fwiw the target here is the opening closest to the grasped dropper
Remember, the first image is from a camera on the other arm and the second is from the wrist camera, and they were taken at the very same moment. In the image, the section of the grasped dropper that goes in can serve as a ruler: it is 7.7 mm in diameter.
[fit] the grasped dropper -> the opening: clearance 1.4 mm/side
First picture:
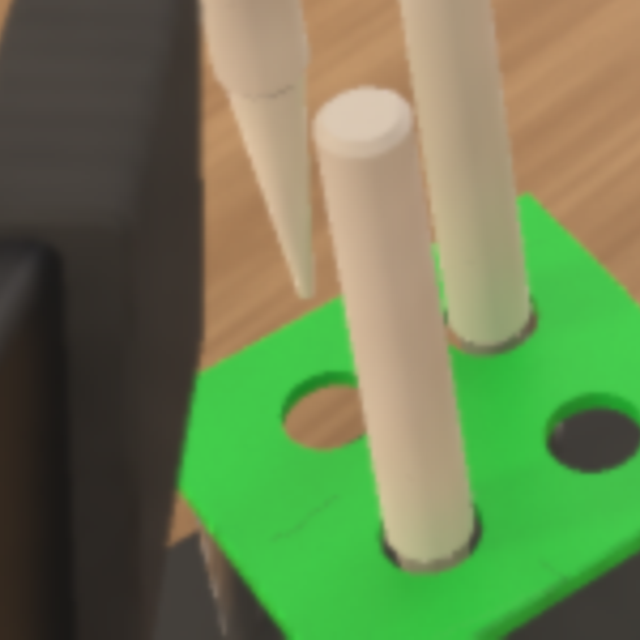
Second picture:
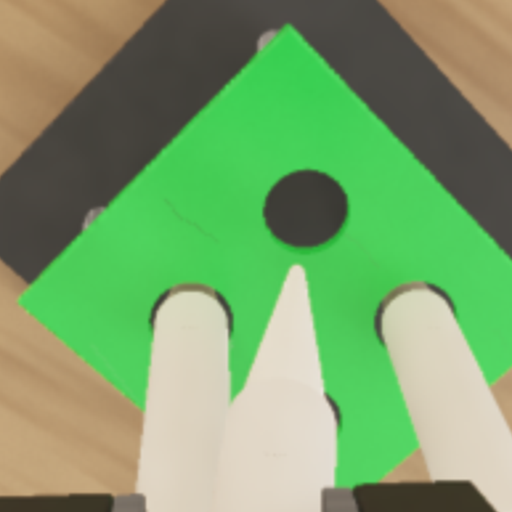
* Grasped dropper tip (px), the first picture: (306, 293)
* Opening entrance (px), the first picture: (330, 409)
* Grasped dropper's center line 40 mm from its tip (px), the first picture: (254, 22)
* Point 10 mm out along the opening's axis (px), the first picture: (318, 343)
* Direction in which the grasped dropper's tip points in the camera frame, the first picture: [0.04, 0.76, 0.65]
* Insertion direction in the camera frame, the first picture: [0.06, 0.82, 0.56]
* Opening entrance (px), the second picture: (306, 212)
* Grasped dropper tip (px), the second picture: (296, 272)
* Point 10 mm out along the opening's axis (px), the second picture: (312, 237)
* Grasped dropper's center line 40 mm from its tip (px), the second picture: (277, 458)
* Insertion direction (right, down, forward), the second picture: [-0.05, -0.43, 0.90]
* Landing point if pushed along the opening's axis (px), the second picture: (286, 218)
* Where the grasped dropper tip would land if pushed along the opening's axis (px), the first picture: (332, 428)
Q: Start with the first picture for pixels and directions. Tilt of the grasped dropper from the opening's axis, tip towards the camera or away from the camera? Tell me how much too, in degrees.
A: Away, 6.1°
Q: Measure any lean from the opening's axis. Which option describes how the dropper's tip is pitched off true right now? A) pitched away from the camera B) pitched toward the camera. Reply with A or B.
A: A
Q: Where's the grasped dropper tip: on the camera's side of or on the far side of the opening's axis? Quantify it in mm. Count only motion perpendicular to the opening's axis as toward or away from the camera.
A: Camera's side, 2.5 mm
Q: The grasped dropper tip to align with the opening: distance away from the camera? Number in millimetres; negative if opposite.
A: +2.5
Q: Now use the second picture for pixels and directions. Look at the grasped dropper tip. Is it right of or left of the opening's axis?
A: Left
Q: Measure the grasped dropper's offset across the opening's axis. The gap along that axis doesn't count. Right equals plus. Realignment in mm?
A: 2.5 mm
